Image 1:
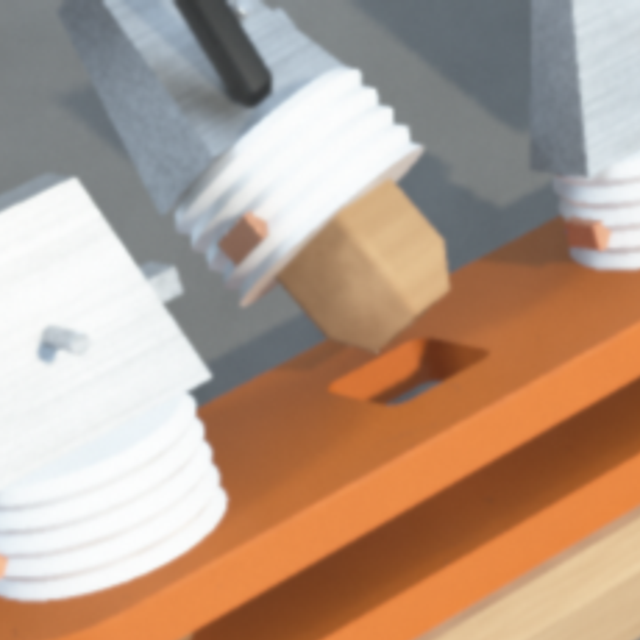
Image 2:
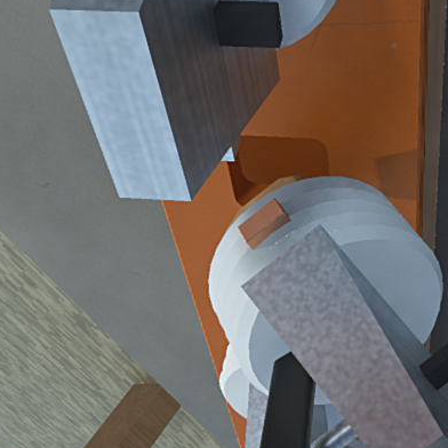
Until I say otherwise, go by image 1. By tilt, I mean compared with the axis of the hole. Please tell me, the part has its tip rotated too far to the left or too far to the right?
Too far to the right.
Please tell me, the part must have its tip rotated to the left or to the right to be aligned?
To the left.
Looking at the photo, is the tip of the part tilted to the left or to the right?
To the right.
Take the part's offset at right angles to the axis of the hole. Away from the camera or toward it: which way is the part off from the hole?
away
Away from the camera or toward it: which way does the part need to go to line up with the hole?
toward
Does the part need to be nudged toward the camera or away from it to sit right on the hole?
Toward it
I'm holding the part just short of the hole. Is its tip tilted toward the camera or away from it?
Toward the camera.
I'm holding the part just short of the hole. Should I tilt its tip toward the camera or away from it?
Away from the camera.
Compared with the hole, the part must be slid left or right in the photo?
Left
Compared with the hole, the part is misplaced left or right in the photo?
Right
